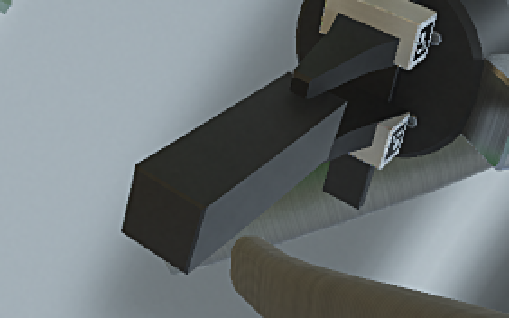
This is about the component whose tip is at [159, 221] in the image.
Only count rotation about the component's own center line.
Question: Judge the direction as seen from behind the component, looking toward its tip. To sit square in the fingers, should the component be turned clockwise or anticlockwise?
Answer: clockwise
